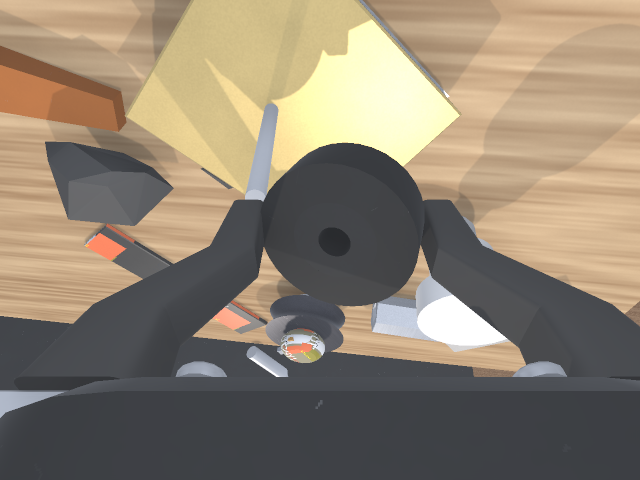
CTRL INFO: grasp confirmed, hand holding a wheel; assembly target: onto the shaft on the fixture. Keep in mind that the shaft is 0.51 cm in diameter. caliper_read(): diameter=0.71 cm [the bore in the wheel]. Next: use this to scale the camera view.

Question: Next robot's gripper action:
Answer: Swing the wheel's back end 21° to the right and 6° away from the viewer, pivoting on its leading end. Shift the wheel 23.0 mm to the left. Then guide it straight on.
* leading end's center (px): (350, 212)
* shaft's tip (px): (255, 198)
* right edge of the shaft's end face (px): (265, 198)
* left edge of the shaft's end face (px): (244, 198)
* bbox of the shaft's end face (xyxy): [244, 189, 265, 207]
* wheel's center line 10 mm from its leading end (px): (338, 233)
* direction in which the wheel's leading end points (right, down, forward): [0.32, -0.51, 0.80]
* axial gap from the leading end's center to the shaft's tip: 6.1 mm
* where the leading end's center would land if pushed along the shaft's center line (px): (348, 199)
